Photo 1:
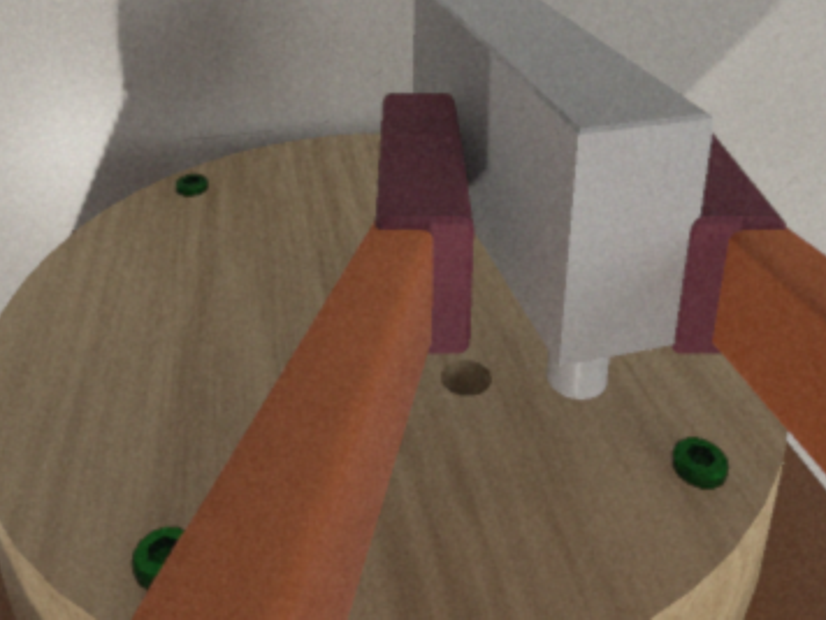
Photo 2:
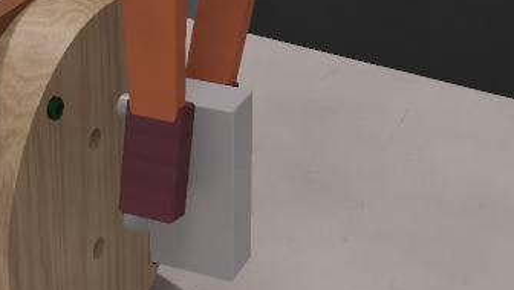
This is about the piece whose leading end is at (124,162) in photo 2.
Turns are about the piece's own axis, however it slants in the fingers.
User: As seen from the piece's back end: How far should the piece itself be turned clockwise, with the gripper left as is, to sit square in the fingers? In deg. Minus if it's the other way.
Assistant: 15
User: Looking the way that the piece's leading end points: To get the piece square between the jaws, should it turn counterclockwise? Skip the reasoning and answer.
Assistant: No
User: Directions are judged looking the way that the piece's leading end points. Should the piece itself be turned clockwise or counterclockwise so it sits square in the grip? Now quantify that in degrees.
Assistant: Clockwise, 15 deg
